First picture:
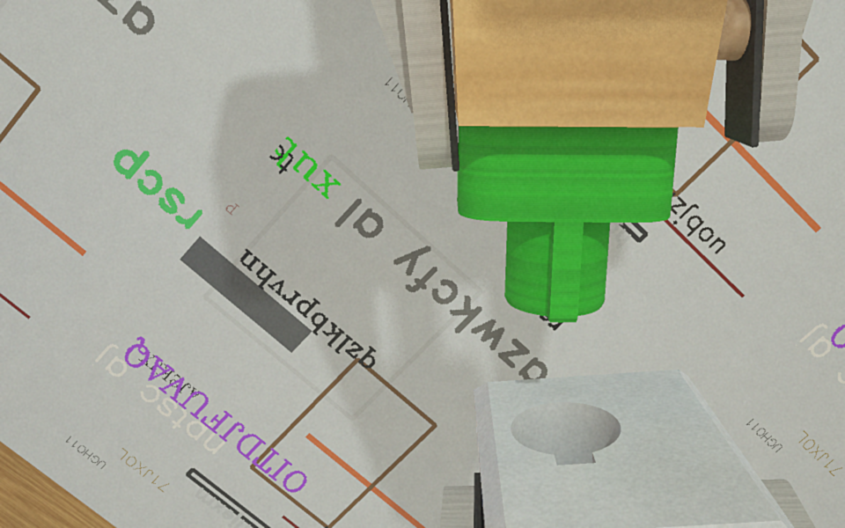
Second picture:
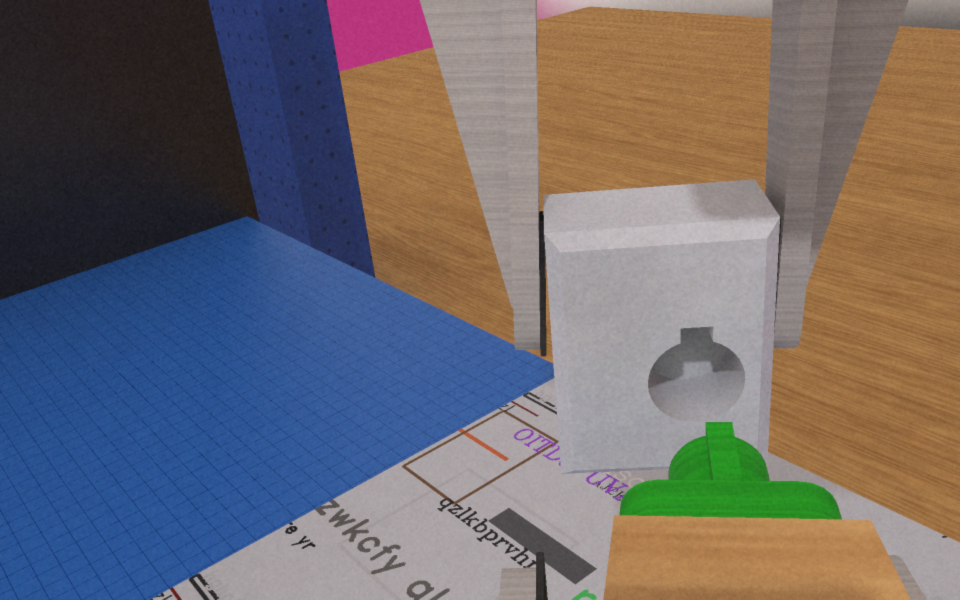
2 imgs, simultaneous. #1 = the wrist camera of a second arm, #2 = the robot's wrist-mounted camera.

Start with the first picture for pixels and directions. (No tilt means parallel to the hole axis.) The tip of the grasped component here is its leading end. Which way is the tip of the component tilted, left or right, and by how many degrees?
Left, 5 degrees
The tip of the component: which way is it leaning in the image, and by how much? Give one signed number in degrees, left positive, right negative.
5°
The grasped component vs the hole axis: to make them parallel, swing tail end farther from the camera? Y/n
No
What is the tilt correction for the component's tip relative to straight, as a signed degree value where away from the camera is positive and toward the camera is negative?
+2°
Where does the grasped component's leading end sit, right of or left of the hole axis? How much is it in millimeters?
1.0 mm left
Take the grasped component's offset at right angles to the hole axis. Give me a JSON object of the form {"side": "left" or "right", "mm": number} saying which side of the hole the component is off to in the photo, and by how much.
{"side": "left", "mm": 1.0}
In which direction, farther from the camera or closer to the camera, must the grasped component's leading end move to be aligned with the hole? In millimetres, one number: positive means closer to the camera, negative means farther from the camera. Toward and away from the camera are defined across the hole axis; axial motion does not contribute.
4.9
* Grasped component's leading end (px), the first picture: (553, 301)
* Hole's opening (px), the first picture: (565, 427)
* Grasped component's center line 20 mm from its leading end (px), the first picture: (560, 168)
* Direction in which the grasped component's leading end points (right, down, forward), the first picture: [0.00, 0.96, 0.27]
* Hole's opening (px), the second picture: (696, 382)
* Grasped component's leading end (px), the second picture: (717, 471)
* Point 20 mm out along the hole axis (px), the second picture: (717, 451)
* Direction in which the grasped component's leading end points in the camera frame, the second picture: [0.14, -0.47, 0.87]
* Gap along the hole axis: 18.4 mm
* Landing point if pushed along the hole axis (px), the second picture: (698, 406)
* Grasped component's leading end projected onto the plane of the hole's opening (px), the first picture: (558, 411)
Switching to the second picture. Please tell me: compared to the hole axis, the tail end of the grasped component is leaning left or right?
Left
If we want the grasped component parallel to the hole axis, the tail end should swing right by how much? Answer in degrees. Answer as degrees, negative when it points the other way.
5
